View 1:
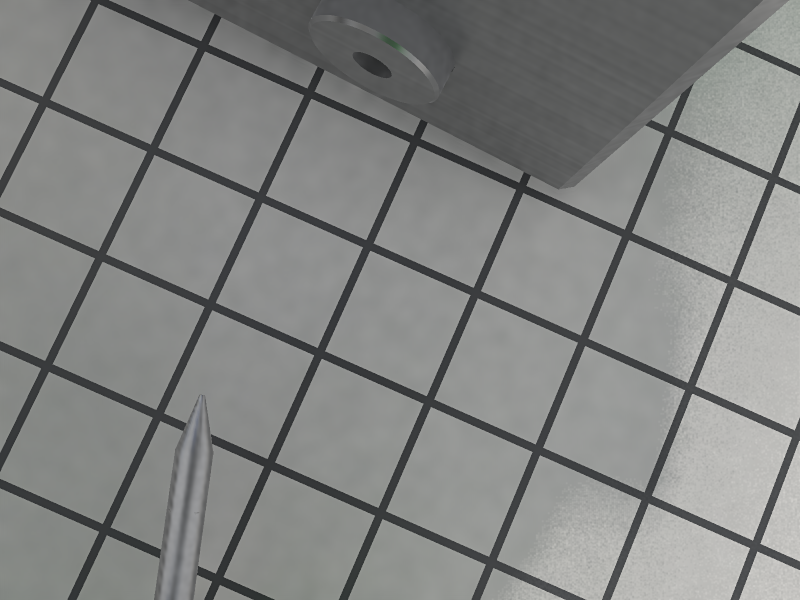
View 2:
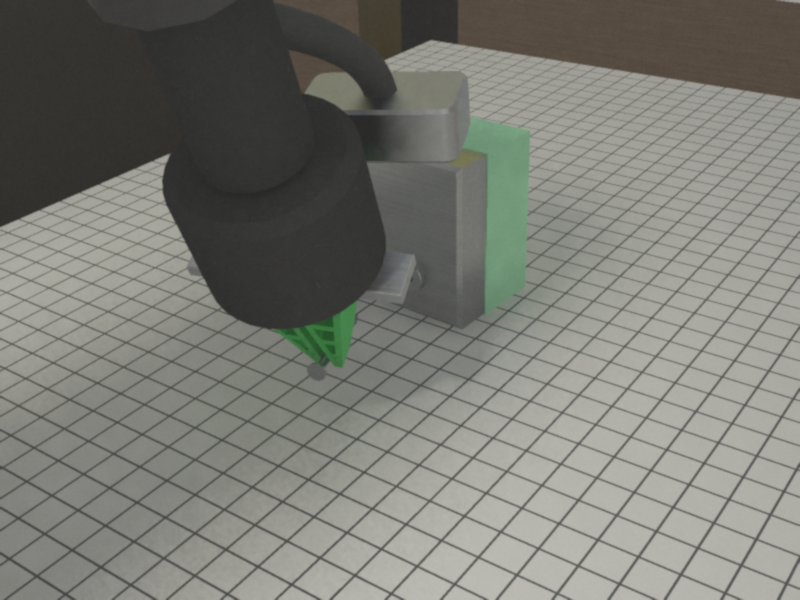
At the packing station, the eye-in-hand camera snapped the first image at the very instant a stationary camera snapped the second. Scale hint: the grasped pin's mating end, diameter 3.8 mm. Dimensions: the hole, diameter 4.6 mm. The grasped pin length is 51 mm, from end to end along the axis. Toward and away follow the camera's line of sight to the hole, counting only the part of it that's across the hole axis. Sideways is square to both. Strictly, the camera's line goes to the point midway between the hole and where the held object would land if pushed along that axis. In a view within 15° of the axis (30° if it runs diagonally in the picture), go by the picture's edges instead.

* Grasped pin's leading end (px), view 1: (202, 394)
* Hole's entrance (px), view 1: (372, 65)
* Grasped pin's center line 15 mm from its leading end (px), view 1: (181, 544)
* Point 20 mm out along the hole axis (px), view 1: (282, 233)
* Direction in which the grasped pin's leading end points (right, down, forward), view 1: [0.11, -0.99, 0.11]
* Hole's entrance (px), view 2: (408, 277)
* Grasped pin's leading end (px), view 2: (357, 314)
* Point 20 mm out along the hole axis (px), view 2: (382, 294)
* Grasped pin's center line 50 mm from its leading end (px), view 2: (316, 371)
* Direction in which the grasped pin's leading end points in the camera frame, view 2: [0.31, -0.47, 0.83]
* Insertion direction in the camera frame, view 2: [0.62, -0.41, 0.67]
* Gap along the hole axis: 38.4 mm
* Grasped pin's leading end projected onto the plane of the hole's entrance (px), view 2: (409, 282)
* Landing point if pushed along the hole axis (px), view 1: (372, 74)
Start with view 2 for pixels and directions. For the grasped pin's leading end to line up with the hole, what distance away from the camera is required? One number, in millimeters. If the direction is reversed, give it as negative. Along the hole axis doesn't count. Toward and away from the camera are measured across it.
-1.4
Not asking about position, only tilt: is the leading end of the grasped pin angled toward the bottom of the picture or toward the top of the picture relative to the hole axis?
Up
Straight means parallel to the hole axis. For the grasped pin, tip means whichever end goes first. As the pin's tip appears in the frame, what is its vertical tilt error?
Tip tilted up
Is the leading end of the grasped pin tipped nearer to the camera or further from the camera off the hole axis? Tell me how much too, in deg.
Further, 16°
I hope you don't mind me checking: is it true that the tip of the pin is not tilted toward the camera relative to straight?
Yes
